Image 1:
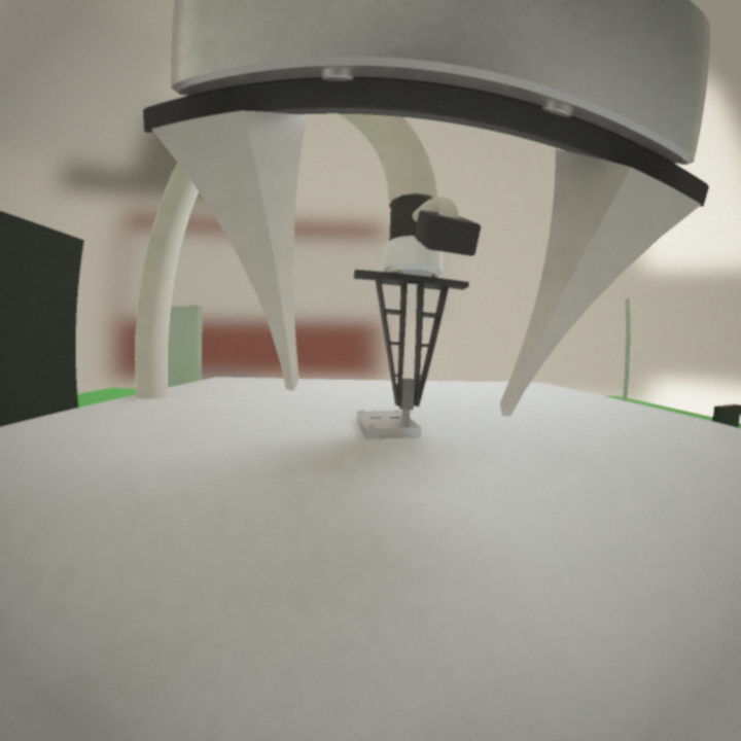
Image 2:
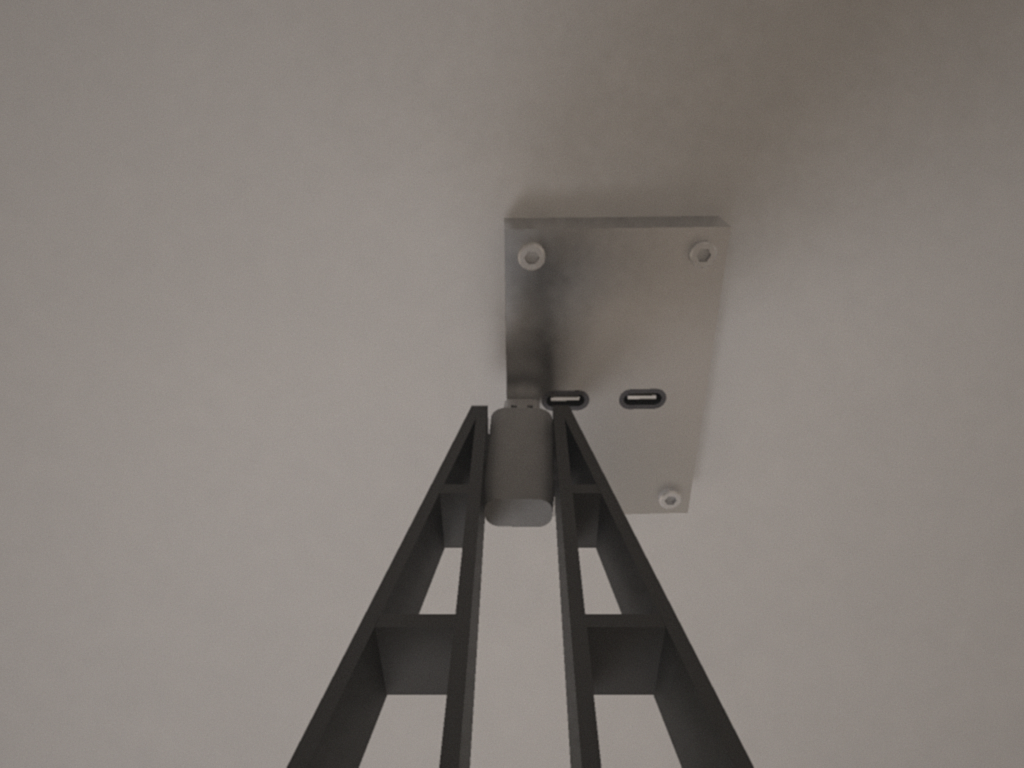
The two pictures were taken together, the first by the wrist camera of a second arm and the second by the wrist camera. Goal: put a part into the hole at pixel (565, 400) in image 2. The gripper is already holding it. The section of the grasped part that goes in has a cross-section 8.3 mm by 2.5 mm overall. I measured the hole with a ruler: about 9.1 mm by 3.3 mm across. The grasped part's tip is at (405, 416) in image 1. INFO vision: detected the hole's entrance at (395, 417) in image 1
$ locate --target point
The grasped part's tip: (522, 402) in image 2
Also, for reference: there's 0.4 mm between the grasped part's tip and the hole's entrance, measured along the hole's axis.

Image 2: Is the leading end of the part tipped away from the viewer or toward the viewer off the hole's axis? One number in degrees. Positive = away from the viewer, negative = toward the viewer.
-4

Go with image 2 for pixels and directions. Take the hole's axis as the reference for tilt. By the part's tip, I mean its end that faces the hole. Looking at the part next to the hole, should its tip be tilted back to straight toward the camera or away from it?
Its tip should be tilted back away from the camera.

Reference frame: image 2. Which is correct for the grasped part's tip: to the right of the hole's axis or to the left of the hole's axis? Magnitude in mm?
Left, 10.1 mm

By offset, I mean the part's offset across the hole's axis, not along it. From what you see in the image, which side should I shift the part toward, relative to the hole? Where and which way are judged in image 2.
The right

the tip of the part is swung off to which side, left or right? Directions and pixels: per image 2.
right

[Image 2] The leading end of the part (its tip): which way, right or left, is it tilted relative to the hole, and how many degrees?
Right, 4°
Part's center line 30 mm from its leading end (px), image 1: (408, 385)
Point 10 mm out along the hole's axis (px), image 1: (395, 407)
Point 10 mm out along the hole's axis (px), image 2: (569, 423)
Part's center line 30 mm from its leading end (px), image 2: (519, 490)
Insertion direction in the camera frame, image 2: [-0.04, -0.48, 0.88]
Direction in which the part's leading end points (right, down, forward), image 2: [0.02, -0.55, 0.84]
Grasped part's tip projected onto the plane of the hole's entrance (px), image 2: (522, 402)
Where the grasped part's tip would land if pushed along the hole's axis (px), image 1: (405, 417)

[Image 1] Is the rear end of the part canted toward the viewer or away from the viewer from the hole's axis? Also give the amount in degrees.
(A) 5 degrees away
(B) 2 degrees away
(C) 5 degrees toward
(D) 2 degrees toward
A

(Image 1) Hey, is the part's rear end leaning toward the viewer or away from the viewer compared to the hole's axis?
Away
